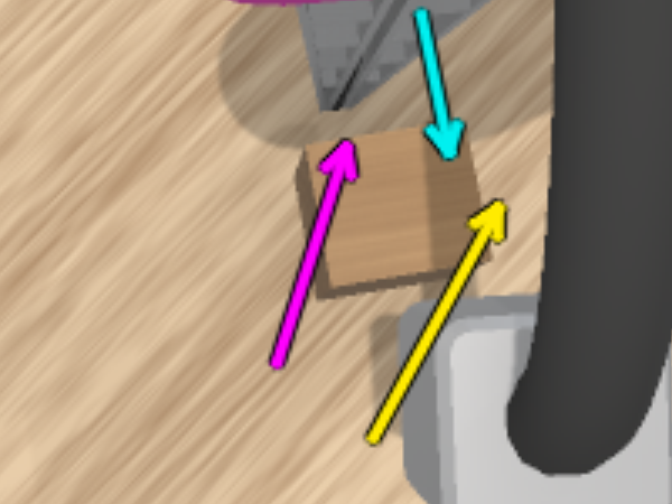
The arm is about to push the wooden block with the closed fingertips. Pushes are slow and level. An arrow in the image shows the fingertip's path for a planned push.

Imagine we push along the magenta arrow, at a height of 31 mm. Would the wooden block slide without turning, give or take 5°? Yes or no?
No

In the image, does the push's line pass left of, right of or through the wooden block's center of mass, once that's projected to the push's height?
Left of it

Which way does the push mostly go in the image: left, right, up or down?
up

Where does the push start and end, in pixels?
From (276, 363) to (346, 146)
